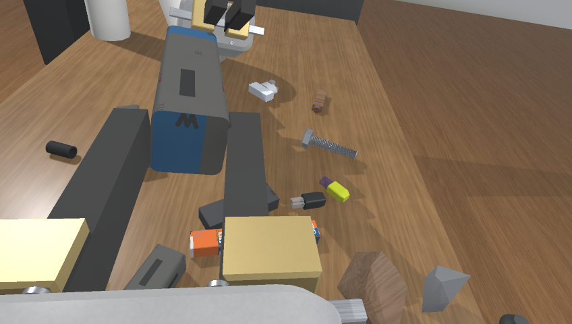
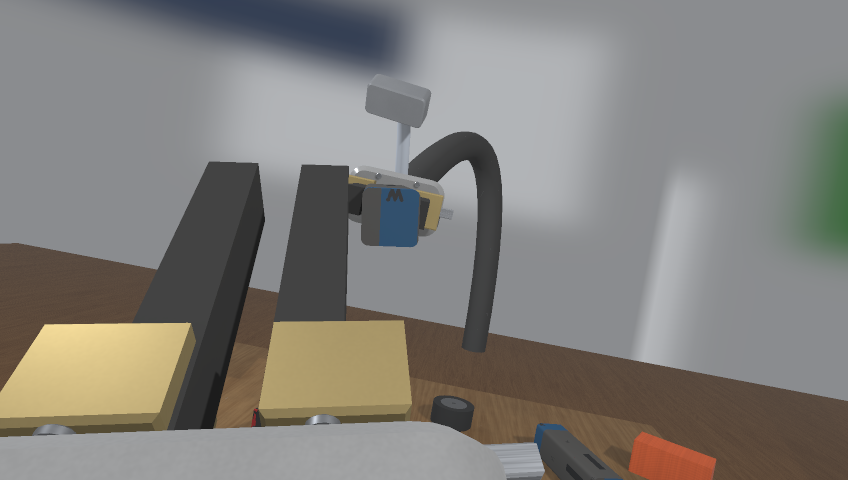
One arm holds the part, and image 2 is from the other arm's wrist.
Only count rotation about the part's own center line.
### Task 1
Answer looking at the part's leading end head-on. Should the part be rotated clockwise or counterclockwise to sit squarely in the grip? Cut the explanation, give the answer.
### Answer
Clockwise
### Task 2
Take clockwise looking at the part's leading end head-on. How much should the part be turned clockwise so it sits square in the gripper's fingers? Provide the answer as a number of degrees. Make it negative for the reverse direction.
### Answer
+10
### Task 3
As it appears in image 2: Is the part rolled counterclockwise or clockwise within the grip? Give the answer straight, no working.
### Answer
Counterclockwise
